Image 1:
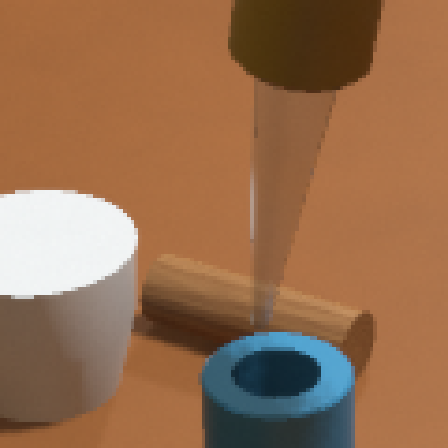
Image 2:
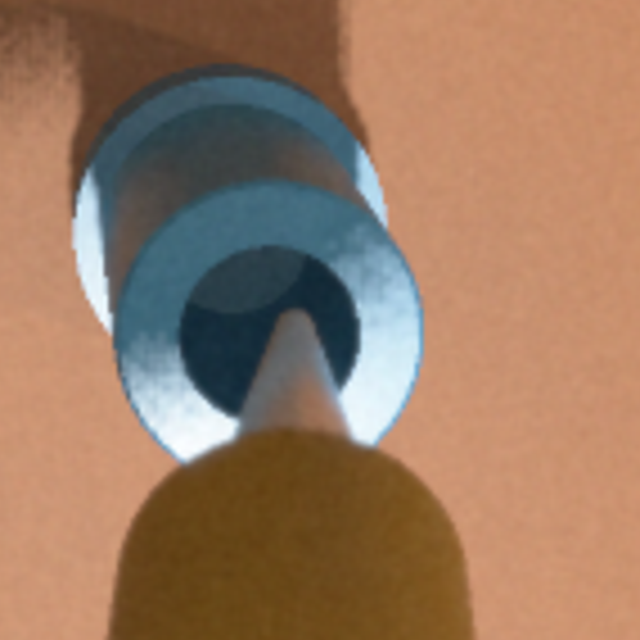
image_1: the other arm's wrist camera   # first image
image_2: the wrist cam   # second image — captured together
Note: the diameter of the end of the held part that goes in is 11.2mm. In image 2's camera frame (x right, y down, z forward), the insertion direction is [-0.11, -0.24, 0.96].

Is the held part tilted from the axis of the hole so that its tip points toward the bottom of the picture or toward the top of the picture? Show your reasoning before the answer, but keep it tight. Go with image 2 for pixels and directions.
Tip at (294, 327)
30 mm back along its center line: (292, 508)
If it were straight, that would be at (339, 433)
The difference has a component of 75.2 px toward the bottom of the picture
At about 18.48 px/mm, that's 75.2 / 18.48 = 4.1 mm
Its rear end leans asin(4.1 / 30) = 8° that way, so its tip points toward the top of the picture
Answer: Up
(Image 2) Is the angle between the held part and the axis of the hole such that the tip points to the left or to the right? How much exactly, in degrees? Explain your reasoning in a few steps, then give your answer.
Tip at (294, 327)
30 mm back along its center line: (292, 508)
If it were straight, that would be at (339, 433)
The difference has a component of 46.6 px to the left
At about 18.81 px/mm, that's 46.6 / 18.81 = 2.5 mm
Its rear end leans asin(2.5 / 30) = 5° that way, so its tip points to the right
Answer: 5° right
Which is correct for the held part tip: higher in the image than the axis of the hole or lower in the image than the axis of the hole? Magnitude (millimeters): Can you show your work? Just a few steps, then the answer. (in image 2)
Tip at (294, 327), hole at (270, 337)
Gap along the axis ≈ 7.3 mm
Pushed straight in, it lands at (285, 305)
Its miss has a component of 31.1 px toward the top of the picture
Scale that way ≈ 15.38 px/mm
Offset = 31.1 / 15.38 = 2.0 mm
Answer: 2.0 mm higher
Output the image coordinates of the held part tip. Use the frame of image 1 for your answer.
(259, 323)
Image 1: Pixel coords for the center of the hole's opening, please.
(276, 372)
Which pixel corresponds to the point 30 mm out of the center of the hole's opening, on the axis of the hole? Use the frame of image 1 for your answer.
(272, 174)
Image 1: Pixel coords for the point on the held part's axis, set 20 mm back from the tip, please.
(278, 196)
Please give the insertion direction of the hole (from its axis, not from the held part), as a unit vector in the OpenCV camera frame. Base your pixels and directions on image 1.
[0.04, 0.86, 0.51]
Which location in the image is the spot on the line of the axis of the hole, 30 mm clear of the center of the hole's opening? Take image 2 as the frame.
(309, 441)
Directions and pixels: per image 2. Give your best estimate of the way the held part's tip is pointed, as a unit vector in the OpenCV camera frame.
[-0.02, -0.37, 0.93]
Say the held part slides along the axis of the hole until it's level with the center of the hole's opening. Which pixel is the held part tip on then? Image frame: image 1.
(260, 369)
